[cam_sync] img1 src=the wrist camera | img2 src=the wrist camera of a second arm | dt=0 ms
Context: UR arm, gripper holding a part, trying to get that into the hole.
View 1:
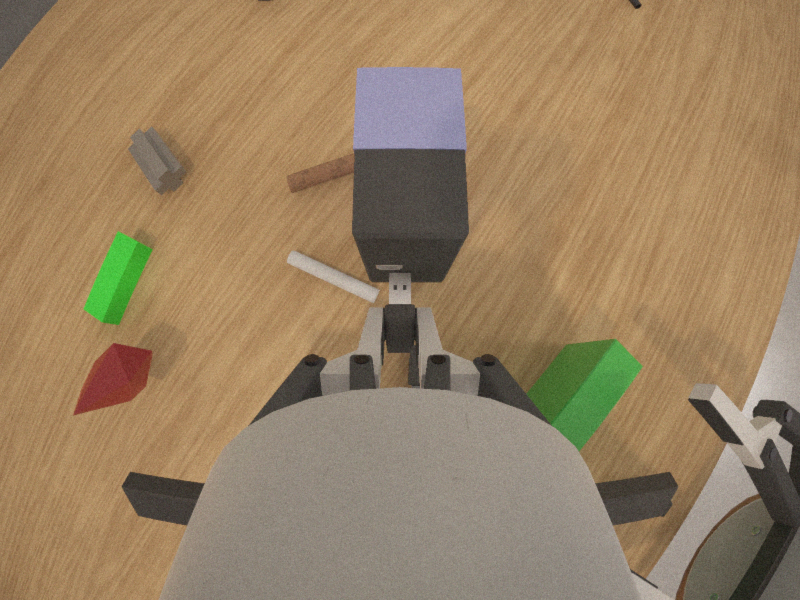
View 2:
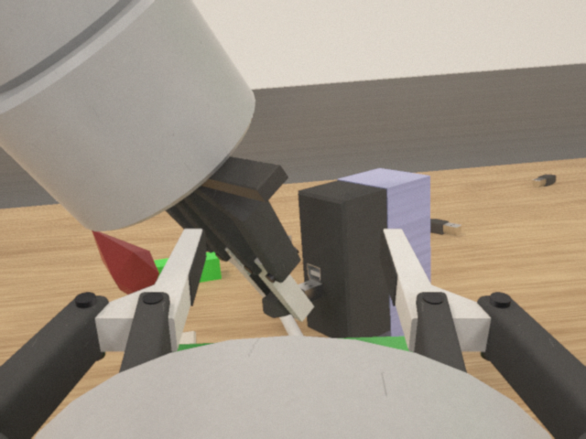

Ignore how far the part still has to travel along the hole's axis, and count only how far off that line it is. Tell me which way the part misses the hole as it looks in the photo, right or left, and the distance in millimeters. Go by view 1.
Right, 4.0 millimeters
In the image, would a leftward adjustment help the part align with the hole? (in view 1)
Yes
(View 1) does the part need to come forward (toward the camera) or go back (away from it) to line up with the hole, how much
forward, 5.9 mm
